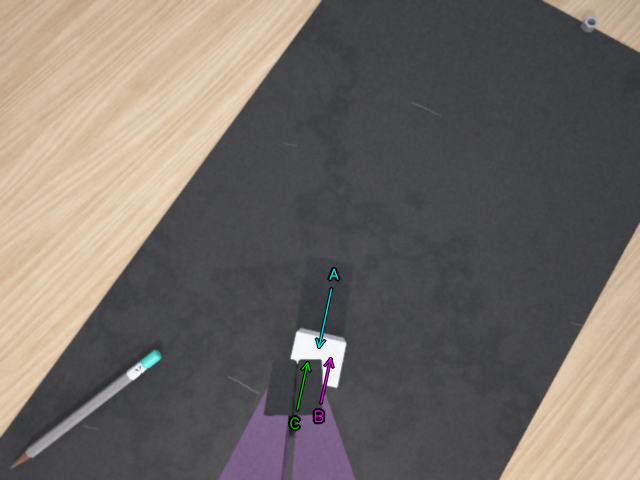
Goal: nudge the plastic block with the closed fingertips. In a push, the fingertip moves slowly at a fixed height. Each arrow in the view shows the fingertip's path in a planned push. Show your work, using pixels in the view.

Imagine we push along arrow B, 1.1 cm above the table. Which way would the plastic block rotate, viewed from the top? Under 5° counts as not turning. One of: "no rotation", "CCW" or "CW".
Center of mass: (317, 355)
Path: (321, 403) to (330, 358)
Looking along the push, its line passes 0.9 cm right of the center of mass.
Pushing on the right turns it counterclockwise.
Answer: CCW
